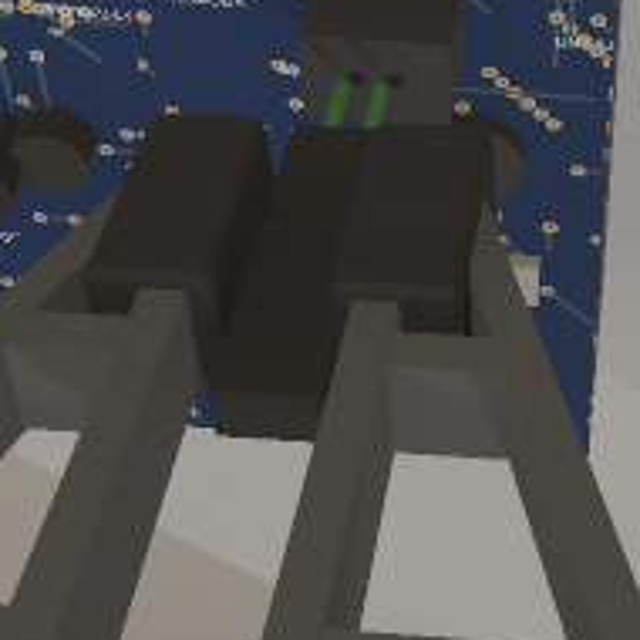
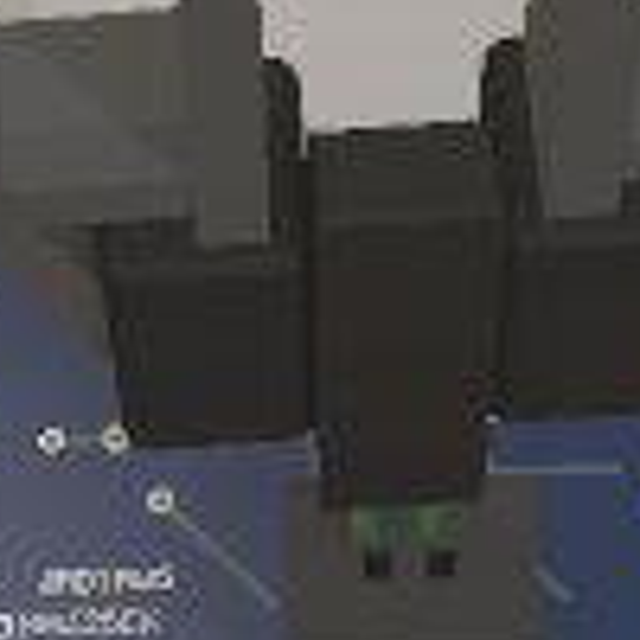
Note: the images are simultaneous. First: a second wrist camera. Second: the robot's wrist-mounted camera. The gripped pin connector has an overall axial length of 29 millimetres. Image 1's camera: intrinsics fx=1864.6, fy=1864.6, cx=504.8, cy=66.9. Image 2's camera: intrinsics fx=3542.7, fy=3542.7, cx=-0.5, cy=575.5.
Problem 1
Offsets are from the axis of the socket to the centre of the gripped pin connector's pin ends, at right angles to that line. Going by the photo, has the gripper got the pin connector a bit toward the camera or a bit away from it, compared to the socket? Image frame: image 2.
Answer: A bit away from the camera, 1 mm.
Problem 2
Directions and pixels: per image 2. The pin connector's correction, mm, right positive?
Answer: 1 mm
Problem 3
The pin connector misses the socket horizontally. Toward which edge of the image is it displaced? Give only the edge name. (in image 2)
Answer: left
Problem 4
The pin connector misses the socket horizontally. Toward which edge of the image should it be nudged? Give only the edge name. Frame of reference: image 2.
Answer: right
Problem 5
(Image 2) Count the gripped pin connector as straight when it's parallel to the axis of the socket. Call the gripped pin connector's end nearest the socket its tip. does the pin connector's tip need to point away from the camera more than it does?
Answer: yes
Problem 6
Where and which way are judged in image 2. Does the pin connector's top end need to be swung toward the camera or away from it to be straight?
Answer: The top end needs to be swung toward the camera.
